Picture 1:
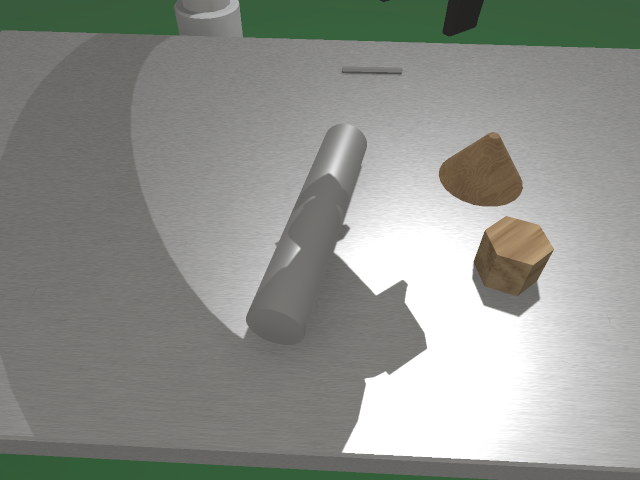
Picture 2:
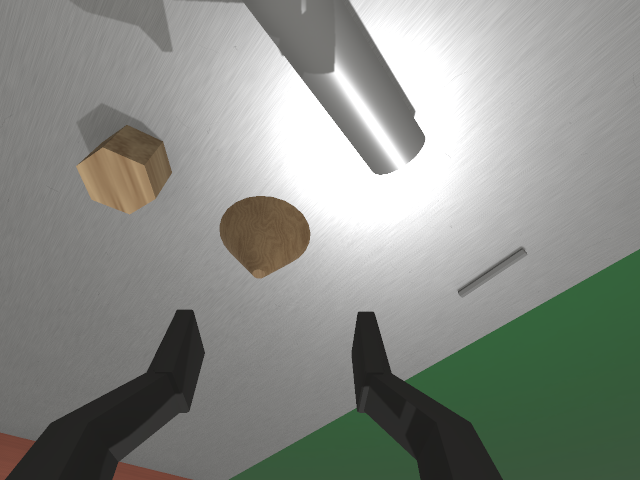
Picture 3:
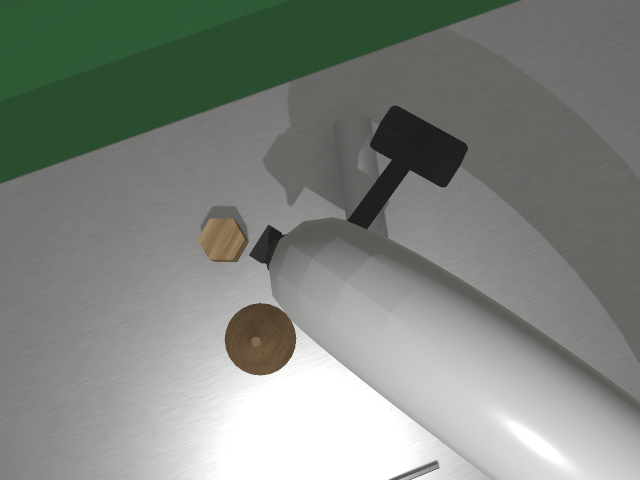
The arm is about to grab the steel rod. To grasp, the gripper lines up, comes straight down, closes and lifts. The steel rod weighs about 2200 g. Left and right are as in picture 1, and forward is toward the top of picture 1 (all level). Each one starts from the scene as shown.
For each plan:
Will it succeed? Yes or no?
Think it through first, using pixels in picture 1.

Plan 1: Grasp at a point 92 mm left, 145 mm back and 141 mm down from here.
Open fingertips: (264, 287) and (309, 344)
Their height above the table: 26 mm
Way in: a finger hits the steel rod at (277, 267).
Answer: No

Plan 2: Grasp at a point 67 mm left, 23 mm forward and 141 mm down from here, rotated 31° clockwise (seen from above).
Open fingertips: (319, 140) and (324, 178)
Their height above the table: 26 mm
Way in: a finger hits the steel rod at (329, 169).
Answer: No
